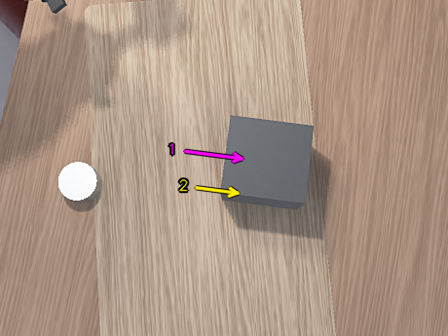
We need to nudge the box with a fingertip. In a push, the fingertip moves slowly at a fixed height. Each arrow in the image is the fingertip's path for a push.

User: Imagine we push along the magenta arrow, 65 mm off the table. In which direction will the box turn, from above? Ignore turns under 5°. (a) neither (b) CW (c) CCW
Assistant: a
